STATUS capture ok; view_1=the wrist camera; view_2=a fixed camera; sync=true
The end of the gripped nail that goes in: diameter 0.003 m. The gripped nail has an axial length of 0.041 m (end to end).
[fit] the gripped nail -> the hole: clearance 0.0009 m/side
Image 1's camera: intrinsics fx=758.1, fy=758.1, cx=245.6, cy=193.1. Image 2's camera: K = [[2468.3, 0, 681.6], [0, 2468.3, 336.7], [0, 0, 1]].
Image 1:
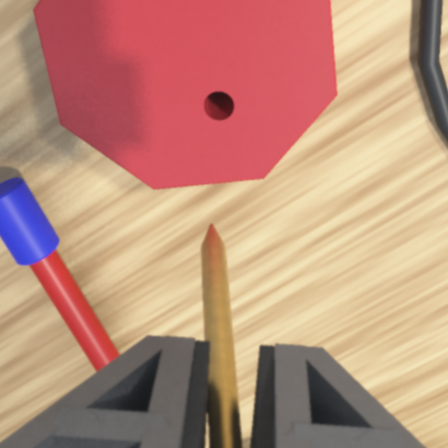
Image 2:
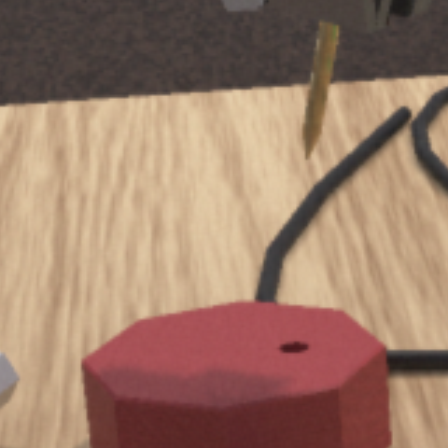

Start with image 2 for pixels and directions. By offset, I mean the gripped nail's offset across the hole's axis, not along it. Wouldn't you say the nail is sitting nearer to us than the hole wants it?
Yes
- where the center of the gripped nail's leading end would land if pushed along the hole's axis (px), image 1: (225,132)
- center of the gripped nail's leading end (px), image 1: (211,224)
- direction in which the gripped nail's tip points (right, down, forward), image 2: [-0.21, 0.92, 0.34]
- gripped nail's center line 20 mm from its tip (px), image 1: (219,351)
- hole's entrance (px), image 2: (293,347)
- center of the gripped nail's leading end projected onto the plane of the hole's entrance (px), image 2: (320,349)
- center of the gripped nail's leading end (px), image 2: (307,159)
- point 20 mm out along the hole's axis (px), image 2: (284,227)
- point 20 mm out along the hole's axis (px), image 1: (209,155)
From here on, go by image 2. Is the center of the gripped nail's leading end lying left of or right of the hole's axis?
right
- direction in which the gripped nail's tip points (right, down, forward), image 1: [-0.08, -0.60, 0.80]
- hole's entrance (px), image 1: (219,105)
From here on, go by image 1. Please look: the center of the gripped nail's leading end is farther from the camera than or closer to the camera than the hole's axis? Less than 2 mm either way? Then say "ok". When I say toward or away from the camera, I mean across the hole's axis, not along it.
farther
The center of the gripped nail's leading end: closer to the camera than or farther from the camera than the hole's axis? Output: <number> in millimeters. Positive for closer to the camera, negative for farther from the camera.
-4.2
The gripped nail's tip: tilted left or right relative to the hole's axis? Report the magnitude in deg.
8 degrees left
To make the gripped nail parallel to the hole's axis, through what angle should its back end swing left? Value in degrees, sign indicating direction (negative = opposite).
8
